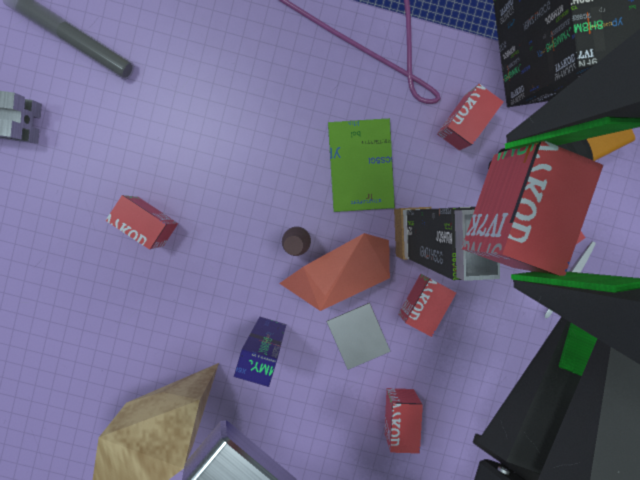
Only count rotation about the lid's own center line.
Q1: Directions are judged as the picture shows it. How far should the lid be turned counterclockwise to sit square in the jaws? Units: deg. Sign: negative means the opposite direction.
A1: 23
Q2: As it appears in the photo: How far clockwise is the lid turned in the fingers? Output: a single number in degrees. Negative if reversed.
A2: 23
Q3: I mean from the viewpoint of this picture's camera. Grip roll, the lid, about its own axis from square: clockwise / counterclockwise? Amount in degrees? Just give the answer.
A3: 23° clockwise
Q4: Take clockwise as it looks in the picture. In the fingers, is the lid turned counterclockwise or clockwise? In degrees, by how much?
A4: 23° clockwise
